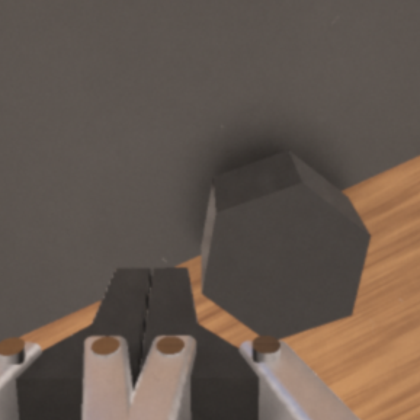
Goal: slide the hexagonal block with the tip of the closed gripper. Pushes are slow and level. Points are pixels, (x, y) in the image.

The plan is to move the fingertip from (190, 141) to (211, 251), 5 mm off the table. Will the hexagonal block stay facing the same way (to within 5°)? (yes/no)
no
